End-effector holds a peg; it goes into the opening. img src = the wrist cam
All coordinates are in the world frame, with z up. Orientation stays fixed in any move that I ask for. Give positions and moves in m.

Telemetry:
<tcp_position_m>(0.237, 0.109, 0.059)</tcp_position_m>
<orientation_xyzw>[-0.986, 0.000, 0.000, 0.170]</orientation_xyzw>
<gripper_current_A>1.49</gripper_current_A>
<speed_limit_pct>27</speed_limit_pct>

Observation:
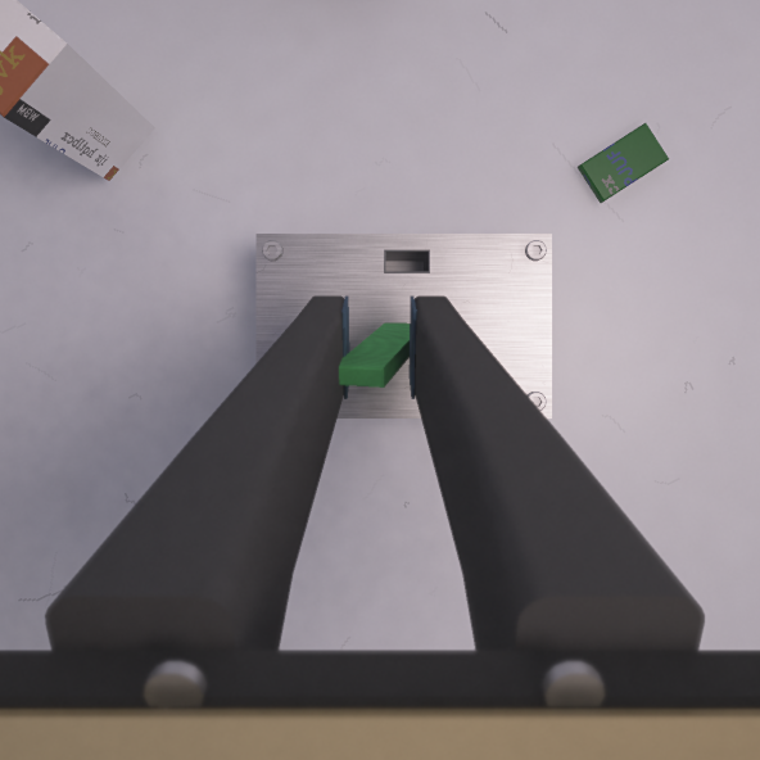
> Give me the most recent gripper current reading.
1.49 A

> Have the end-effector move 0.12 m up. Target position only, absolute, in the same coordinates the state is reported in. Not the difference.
(0.237, 0.109, 0.179)
